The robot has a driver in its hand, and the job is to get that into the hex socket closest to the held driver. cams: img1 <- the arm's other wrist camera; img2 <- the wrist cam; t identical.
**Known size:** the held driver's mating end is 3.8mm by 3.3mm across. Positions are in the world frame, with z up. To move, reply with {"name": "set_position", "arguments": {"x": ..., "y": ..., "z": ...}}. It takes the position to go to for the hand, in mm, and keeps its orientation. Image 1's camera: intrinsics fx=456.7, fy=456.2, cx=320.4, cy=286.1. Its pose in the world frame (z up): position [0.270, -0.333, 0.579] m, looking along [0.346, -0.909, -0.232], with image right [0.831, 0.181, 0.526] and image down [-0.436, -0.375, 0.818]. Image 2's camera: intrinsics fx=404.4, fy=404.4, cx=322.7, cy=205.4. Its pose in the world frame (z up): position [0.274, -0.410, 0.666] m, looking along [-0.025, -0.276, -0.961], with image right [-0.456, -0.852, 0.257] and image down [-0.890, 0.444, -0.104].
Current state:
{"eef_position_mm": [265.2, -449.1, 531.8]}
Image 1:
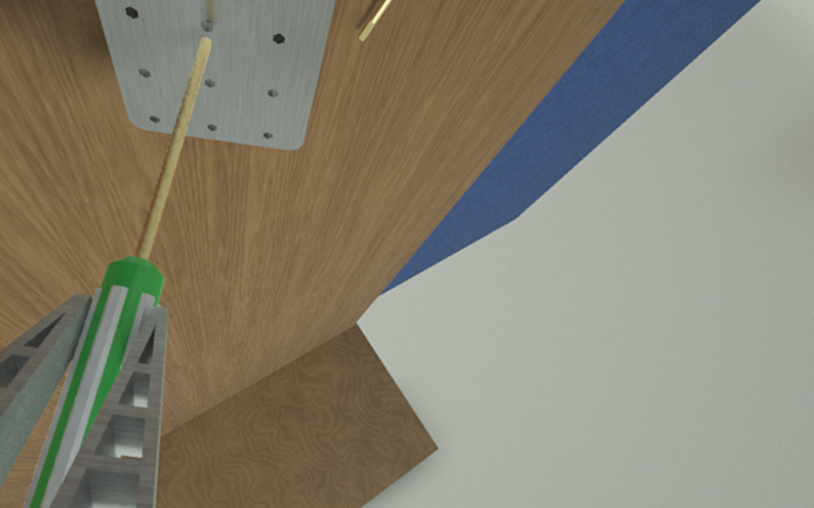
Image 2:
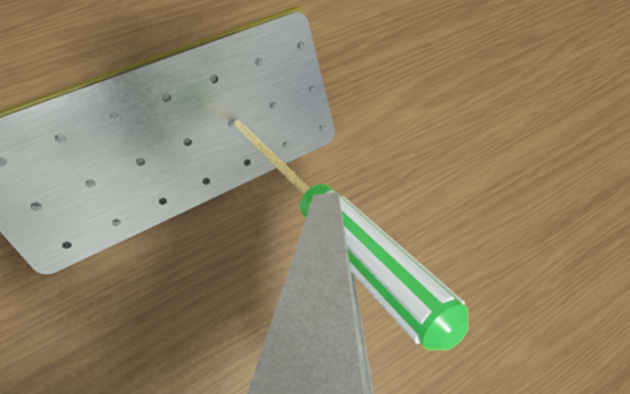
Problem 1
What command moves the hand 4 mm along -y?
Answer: {"name": "set_position", "arguments": {"x": 265.2, "y": -453.1, "z": 531.8}}
